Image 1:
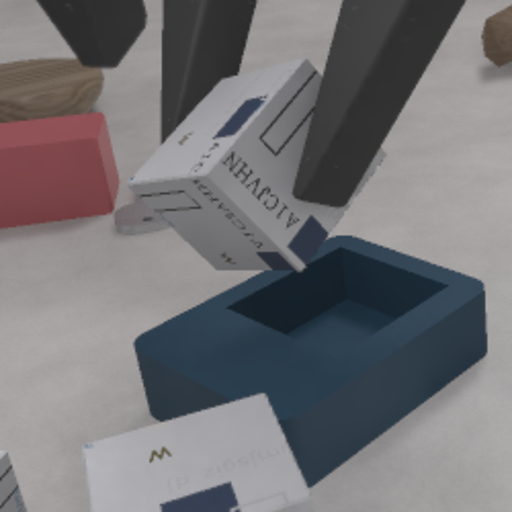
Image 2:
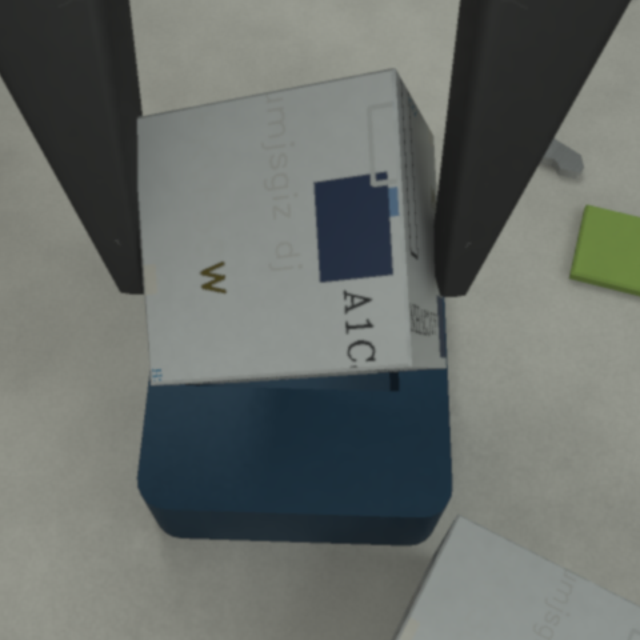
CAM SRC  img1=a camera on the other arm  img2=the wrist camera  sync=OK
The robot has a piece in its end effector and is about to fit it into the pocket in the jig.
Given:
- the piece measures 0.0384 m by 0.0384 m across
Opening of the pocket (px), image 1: x=338, y=296
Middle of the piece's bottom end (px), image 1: x=301, y=214
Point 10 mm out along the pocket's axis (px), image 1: x=334, y=265
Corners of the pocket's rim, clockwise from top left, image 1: x=225, y=307, x=340, y=246, x=449, y=285, x=336, y=357
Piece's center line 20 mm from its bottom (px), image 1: x=249, y=158
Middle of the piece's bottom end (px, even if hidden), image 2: x=330, y=265
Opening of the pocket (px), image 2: x=295, y=296
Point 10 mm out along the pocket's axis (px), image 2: x=295, y=270
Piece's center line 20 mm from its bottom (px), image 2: x=293, y=249
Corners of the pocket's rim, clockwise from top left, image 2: x=202, y=211, x=396, y=215, x=399, y=391, x=185, y=385
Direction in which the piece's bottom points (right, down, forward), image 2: [0.32, -0.06, 0.94]
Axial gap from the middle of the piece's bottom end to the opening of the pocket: 33 mm
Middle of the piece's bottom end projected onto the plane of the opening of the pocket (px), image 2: x=325, y=356
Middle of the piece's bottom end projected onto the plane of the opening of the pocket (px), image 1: x=317, y=326
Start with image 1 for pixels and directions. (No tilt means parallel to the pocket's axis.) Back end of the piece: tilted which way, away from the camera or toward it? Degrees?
Toward the camera, 4°
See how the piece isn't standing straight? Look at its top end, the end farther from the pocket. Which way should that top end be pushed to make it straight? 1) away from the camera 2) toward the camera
1
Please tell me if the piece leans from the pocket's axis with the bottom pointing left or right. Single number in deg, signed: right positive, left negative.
32
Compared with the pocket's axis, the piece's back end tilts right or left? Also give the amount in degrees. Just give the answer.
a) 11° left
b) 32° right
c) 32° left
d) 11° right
c
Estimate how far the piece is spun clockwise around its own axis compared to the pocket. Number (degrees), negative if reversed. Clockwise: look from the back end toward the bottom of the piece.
-1
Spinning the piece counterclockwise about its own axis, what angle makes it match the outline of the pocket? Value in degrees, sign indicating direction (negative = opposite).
-1
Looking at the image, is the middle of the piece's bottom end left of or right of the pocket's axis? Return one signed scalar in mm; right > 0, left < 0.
-7
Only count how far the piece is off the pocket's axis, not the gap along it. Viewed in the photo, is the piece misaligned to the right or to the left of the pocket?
Left
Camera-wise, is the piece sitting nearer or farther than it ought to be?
nearer
